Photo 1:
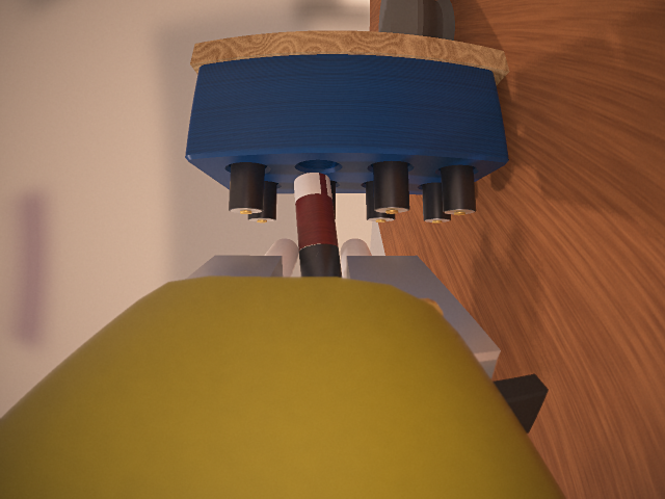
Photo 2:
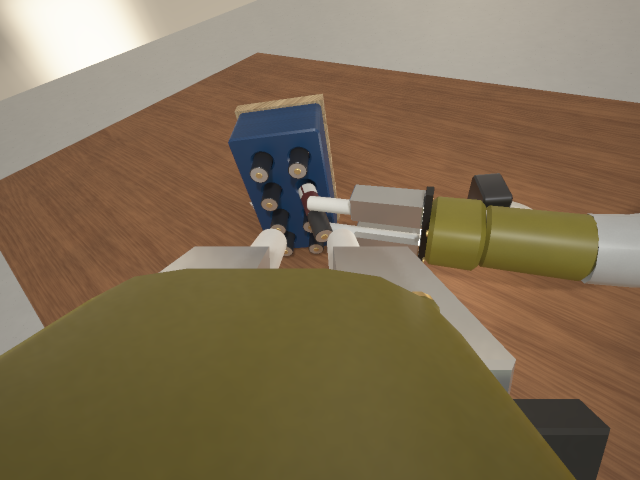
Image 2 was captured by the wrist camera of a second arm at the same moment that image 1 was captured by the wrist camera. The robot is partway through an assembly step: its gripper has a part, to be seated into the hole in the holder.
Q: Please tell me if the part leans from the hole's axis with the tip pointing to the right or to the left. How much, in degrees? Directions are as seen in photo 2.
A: 18 degrees left

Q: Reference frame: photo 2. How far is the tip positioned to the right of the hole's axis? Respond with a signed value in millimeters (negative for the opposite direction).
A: 1

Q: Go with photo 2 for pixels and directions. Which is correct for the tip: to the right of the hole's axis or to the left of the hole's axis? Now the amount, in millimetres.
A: 1 mm right

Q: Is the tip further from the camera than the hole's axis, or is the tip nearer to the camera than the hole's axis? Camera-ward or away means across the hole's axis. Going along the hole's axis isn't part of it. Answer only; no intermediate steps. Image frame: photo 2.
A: nearer

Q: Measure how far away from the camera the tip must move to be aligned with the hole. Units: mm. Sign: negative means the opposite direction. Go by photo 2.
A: 4

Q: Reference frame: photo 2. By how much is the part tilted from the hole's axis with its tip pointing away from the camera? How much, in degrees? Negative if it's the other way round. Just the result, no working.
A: -2

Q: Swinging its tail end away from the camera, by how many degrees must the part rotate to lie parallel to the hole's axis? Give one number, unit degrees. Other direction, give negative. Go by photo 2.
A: -2
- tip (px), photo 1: (311, 181)
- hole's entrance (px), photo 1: (318, 167)
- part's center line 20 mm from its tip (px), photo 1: (315, 217)
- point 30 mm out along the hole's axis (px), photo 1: (318, 224)
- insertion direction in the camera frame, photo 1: [0.00, -1.00, 0.03]
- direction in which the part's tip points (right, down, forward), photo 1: [-0.11, -0.94, 0.32]
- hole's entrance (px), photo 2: (306, 187)
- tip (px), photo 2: (306, 190)
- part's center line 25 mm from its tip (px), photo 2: (313, 206)
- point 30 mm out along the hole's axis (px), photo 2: (304, 206)
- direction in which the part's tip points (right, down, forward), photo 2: [-0.27, -0.75, 0.60]
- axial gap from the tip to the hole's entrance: 8 mm
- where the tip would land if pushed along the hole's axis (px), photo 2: (307, 185)
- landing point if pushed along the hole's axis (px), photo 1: (312, 166)
